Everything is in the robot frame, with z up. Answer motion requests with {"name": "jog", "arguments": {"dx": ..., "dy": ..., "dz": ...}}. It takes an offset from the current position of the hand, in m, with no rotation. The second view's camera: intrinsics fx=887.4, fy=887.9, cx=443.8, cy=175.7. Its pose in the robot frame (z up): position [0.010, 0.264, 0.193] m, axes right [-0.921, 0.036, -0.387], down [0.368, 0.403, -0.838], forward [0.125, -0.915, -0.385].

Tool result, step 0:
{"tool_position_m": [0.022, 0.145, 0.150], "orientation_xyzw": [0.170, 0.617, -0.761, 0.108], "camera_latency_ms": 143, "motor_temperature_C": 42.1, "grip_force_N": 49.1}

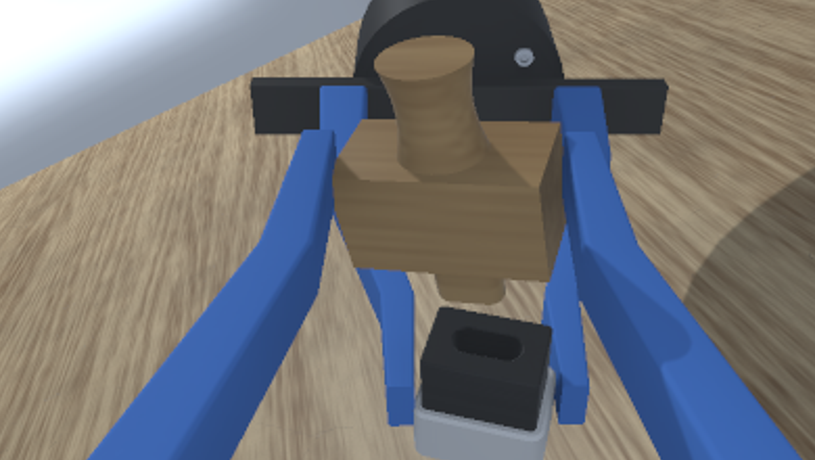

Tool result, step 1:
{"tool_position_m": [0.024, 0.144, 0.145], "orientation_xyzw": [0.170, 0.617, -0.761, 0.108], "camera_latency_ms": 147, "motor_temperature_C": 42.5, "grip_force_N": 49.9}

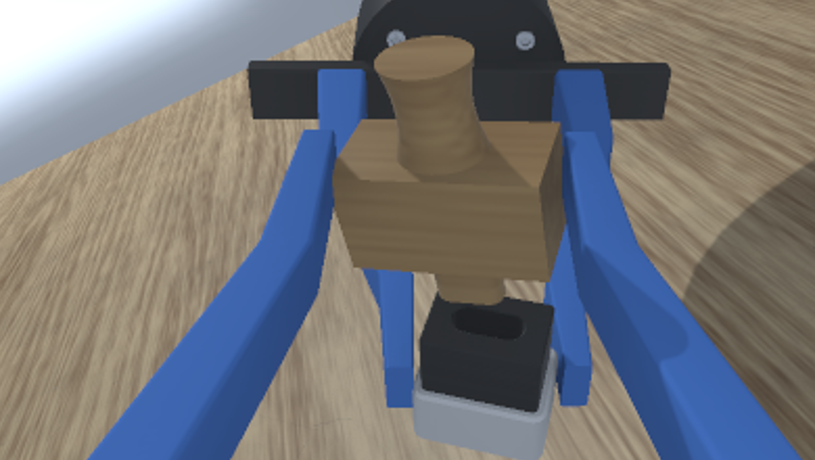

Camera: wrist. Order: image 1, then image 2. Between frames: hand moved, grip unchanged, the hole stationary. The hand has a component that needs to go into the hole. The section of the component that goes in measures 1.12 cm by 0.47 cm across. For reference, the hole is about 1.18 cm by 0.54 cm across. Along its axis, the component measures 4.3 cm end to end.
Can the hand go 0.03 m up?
{"name": "jog", "arguments": {"dx": 0.000, "dy": 0.000, "dz": 0.030}}
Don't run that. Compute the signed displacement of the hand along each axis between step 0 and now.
[0.002, -0.001, -0.005]
